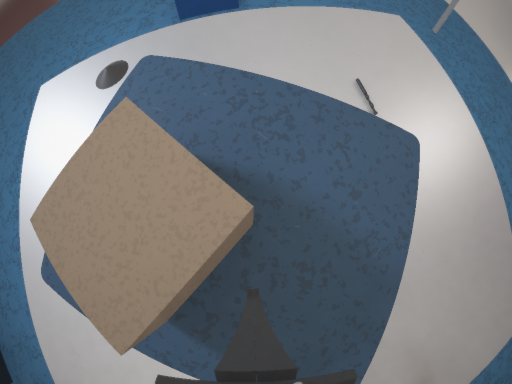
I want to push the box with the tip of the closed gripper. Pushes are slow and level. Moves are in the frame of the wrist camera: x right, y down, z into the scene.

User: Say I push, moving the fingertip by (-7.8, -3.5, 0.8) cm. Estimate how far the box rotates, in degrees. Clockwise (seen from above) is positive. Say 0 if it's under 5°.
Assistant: 0

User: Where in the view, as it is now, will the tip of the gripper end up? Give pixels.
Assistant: (155, 241)

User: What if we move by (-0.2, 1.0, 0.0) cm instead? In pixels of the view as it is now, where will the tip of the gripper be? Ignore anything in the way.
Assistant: (251, 303)

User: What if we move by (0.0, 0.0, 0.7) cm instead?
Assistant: (253, 288)

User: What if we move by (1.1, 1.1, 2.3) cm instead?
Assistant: (267, 291)
